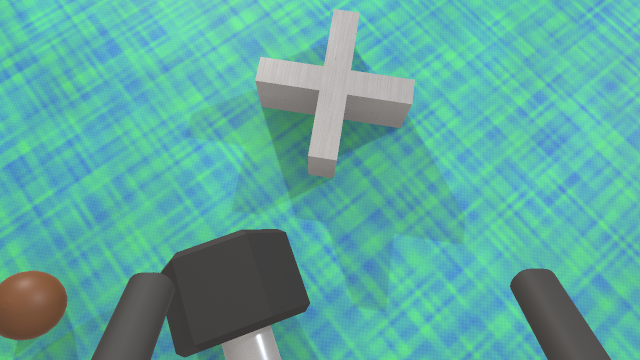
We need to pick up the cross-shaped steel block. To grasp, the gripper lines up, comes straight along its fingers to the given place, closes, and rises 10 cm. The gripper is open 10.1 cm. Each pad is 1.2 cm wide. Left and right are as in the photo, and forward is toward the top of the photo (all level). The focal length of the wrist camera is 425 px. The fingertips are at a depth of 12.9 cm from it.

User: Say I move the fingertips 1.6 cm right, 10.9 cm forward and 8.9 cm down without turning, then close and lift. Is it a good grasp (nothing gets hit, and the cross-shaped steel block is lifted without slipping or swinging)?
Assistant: Yes

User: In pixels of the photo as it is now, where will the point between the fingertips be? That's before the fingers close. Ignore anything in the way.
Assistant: (357, 97)

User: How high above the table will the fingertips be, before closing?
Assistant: 2.2 cm

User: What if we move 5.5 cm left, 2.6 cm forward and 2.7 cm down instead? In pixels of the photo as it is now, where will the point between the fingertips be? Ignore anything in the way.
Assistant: (192, 214)

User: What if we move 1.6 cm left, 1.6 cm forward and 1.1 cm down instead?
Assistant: (292, 233)

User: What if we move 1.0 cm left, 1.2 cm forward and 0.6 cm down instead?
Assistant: (312, 244)
